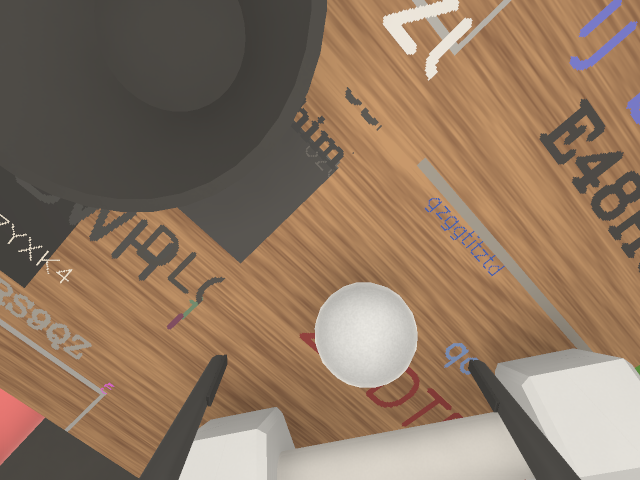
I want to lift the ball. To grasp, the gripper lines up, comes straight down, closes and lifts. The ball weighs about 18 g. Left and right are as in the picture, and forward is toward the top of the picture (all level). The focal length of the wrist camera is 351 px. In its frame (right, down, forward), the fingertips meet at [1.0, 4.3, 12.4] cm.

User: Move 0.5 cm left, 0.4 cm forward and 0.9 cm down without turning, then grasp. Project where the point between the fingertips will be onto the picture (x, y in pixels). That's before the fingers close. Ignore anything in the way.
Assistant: [334, 338]

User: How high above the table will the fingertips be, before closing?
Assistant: 2.3 cm

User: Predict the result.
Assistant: It's held firmly, and lifts cleanly.
